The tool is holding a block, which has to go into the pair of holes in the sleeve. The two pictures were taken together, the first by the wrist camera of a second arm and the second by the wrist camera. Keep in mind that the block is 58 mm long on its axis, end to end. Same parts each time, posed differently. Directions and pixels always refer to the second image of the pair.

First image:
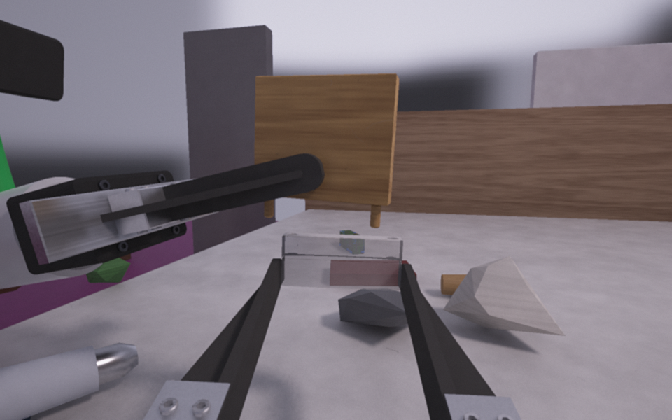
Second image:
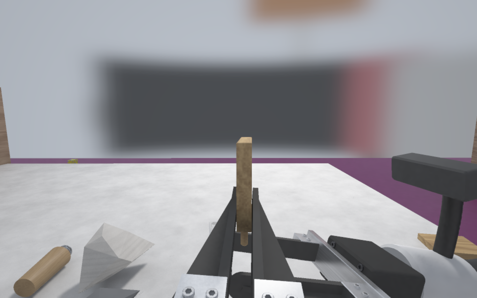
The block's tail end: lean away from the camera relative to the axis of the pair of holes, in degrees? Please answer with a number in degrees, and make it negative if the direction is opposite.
1
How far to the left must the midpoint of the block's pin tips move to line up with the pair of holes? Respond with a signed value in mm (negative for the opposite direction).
18.0
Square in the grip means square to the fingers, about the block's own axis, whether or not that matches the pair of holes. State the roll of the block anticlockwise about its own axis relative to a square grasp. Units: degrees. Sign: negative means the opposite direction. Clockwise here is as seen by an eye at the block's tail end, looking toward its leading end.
-1
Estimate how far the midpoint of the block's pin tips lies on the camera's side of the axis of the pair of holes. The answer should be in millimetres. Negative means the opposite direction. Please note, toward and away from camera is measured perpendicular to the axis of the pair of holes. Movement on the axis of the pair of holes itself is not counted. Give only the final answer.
6.9
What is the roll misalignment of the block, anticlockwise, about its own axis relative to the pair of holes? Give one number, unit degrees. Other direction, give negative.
-15
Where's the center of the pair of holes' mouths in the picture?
(218, 236)

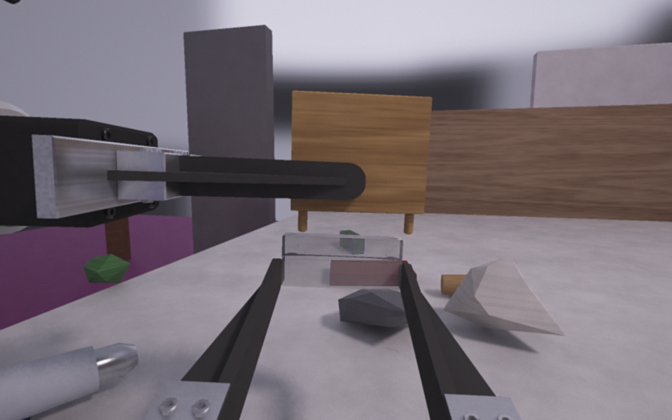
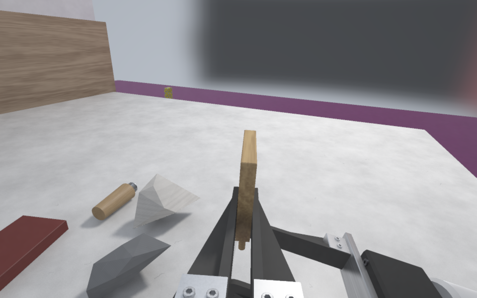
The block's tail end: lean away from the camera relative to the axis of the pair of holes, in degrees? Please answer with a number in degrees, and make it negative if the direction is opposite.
0
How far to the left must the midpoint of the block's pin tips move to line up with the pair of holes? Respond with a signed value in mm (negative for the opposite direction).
9.7
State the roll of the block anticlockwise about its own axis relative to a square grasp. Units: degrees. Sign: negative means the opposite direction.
0
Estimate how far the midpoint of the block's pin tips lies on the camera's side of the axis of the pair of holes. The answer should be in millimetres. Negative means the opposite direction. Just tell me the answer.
-4.6
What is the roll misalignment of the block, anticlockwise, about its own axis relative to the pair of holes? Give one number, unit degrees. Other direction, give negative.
5
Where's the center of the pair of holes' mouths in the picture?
(228, 232)

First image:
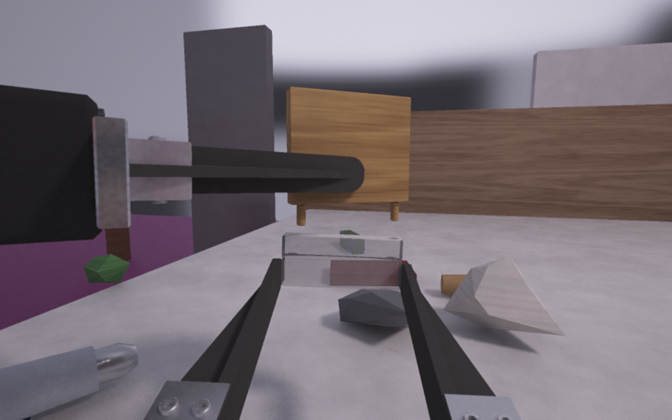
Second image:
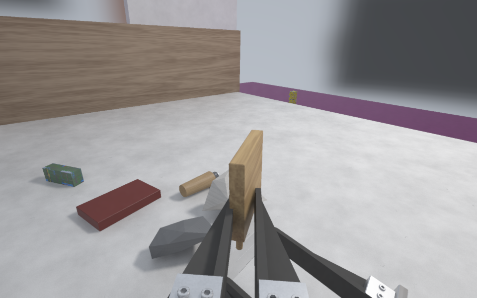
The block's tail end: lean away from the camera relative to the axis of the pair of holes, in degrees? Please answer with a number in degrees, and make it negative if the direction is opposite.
-1
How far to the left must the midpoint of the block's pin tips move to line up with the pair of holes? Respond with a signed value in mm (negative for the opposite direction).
1.8
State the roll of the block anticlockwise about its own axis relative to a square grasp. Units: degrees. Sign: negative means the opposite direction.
-11
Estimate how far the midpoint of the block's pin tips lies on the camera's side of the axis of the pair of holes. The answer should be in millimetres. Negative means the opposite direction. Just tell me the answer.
-2.7
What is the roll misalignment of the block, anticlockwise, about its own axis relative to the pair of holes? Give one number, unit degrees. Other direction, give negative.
22
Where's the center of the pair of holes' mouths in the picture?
(244, 233)

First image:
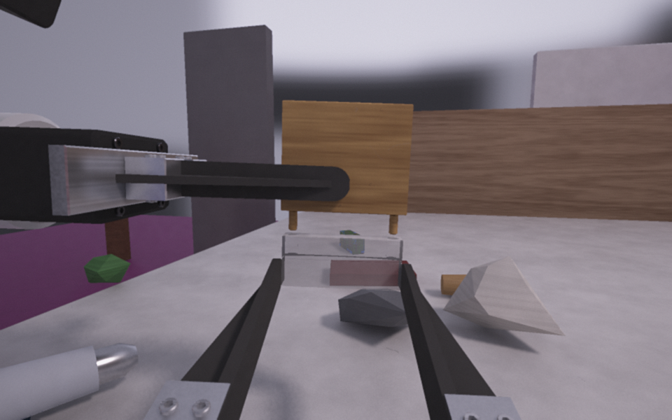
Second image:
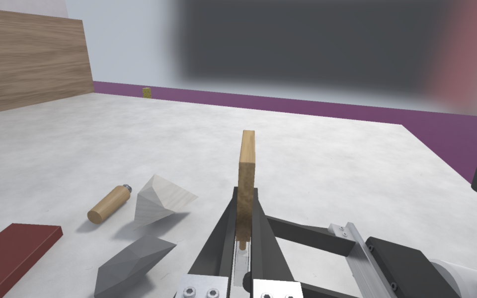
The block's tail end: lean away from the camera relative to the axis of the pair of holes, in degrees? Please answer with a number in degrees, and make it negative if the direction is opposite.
0
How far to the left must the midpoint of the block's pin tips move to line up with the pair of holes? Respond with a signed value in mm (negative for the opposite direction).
0.0
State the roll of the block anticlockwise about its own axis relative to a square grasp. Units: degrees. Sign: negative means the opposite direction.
0
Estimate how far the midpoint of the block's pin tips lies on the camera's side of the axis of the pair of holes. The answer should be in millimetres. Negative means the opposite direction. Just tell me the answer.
0.0
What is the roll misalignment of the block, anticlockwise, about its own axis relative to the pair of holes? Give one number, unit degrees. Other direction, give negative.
0
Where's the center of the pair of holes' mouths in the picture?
(243, 226)
